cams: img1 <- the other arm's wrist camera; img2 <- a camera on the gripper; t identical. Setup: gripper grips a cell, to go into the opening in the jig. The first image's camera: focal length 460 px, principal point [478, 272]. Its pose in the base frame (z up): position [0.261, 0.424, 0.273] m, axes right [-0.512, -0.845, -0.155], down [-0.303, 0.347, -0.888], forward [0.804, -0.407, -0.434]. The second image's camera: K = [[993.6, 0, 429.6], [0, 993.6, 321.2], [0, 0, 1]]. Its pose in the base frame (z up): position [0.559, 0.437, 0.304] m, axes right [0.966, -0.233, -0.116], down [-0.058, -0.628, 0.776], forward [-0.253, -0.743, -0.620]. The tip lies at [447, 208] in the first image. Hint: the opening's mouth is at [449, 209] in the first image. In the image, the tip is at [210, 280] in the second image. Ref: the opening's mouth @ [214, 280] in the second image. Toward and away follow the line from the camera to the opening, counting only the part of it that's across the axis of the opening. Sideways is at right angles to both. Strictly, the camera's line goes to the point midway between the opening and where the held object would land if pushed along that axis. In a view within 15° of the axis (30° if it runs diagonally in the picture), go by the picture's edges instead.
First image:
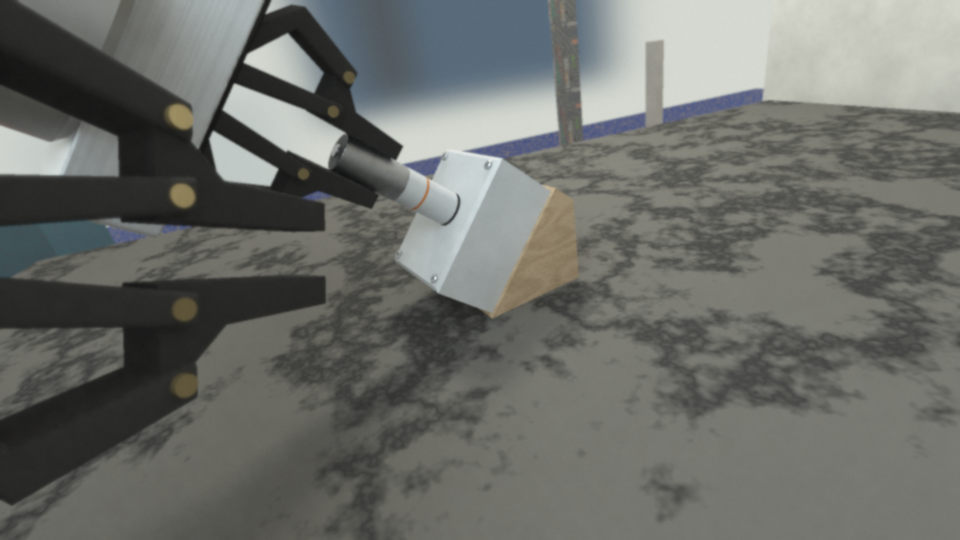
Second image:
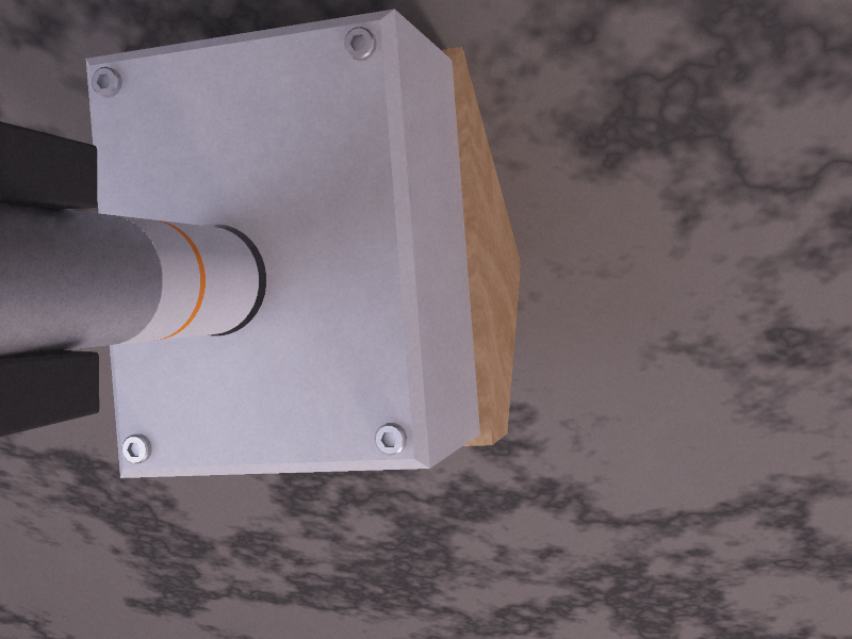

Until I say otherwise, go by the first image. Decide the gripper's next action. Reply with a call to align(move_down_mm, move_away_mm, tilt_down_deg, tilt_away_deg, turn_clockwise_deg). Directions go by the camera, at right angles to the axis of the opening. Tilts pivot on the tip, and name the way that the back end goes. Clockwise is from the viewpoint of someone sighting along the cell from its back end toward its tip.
align(0.1, 0.1, 0, 0, 0)
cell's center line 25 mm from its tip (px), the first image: [409, 188]
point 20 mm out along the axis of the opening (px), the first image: [419, 194]
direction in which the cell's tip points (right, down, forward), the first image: [0.73, 0.32, 0.60]
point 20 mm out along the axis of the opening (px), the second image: [152, 279]
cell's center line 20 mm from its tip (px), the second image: [147, 280]
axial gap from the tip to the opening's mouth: 1.4 mm
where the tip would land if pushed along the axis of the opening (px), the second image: [214, 280]
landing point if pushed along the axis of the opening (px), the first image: [449, 209]
